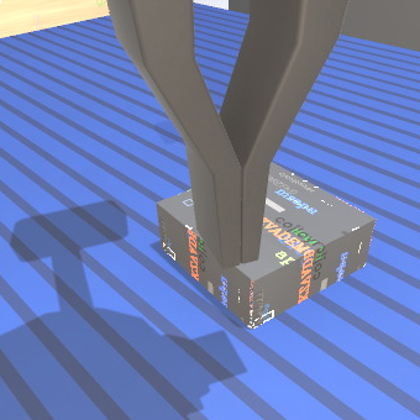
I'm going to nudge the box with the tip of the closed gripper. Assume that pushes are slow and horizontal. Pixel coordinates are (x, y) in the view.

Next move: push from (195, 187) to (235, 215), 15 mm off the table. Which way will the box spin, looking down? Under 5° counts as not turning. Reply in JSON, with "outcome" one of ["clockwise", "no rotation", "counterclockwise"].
{"outcome": "no rotation"}

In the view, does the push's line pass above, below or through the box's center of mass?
Through it

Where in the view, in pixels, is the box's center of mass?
(261, 234)

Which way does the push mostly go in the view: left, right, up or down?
right
